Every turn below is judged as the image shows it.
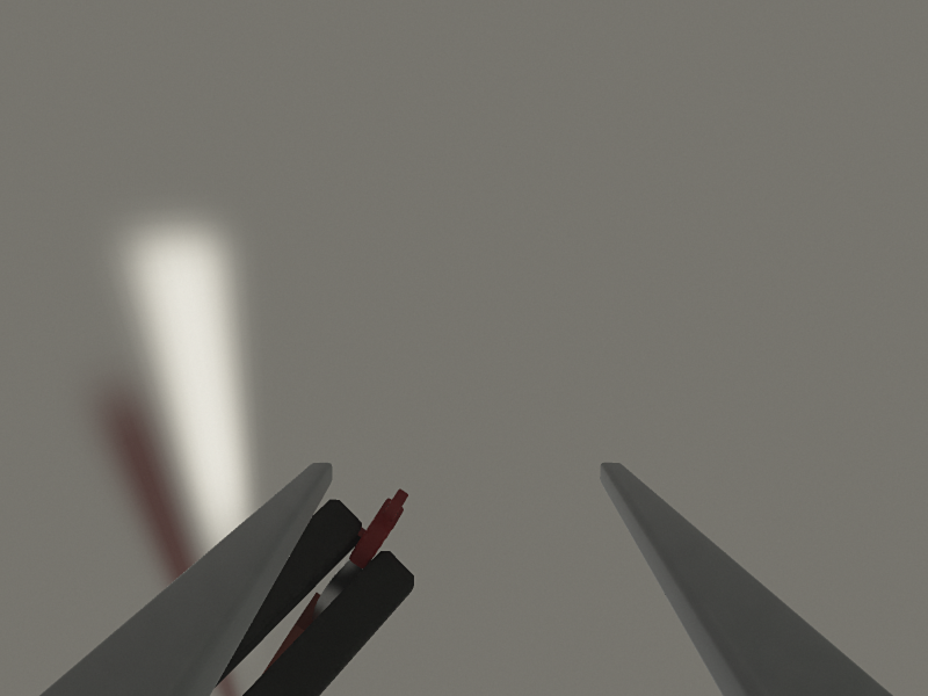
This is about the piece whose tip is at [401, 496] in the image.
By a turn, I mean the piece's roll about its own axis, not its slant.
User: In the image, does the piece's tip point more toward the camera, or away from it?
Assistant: toward
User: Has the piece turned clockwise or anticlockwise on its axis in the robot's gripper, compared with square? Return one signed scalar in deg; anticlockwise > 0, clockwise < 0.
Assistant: 14.5
